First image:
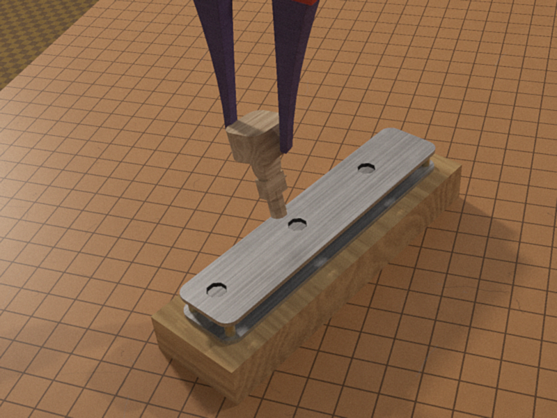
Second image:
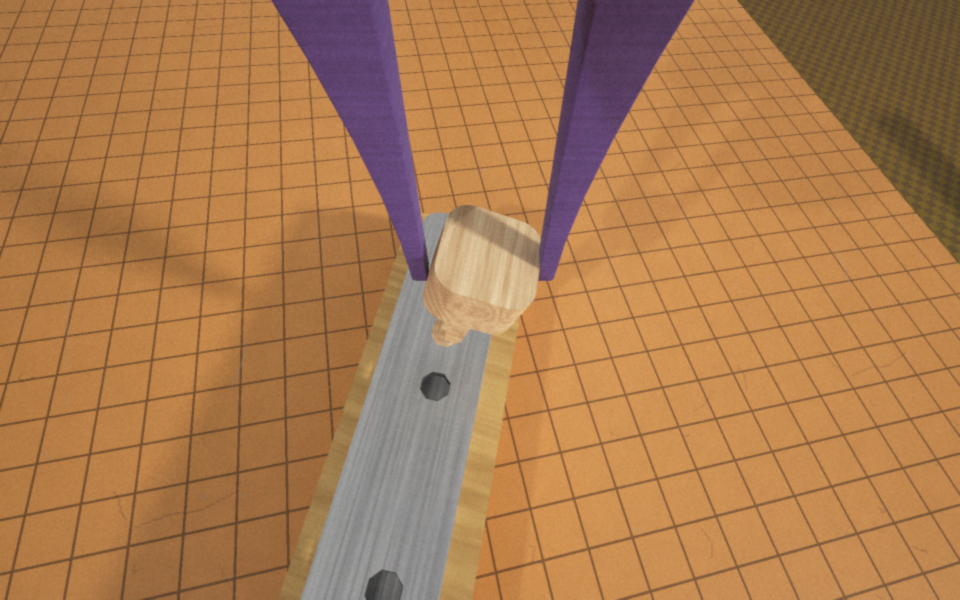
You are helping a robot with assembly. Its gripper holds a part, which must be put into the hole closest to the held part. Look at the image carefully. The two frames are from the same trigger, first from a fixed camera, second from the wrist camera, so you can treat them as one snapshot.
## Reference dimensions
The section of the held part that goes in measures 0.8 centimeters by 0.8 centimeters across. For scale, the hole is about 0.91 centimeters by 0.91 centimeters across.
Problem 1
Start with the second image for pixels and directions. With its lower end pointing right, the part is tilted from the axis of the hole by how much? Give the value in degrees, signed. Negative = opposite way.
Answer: -11.7

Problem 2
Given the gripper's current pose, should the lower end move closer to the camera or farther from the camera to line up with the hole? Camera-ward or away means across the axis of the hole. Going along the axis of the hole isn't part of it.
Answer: closer

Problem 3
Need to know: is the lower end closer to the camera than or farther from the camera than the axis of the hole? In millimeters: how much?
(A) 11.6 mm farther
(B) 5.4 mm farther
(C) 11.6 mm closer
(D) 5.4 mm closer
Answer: A

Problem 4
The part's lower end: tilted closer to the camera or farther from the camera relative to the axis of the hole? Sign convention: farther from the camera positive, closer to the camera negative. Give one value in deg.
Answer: 4.4

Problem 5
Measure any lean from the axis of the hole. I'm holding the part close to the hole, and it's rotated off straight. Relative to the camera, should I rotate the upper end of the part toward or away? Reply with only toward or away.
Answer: away
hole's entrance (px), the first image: [297, 224]
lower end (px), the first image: [279, 214]
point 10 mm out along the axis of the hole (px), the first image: [296, 209]
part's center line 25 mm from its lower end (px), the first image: [267, 170]
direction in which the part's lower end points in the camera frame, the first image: [0.22, 0.84, 0.49]
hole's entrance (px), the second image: [435, 386]
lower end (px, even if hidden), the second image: [444, 334]
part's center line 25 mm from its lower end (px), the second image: [463, 301]
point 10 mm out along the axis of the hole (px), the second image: [434, 375]
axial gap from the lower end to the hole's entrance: 14.6 mm
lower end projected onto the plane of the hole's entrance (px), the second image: [444, 353]
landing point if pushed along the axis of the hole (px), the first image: [281, 236]
